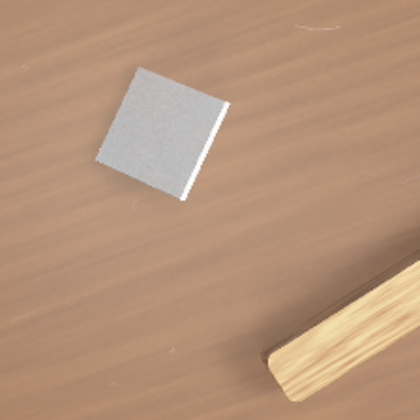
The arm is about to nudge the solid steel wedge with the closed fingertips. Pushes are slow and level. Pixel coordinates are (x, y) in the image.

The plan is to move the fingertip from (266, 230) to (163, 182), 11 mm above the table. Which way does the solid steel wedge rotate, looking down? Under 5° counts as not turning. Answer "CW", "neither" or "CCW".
CW

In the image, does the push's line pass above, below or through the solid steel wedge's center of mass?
Below it

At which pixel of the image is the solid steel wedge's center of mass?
(171, 138)

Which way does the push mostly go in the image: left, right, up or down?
left
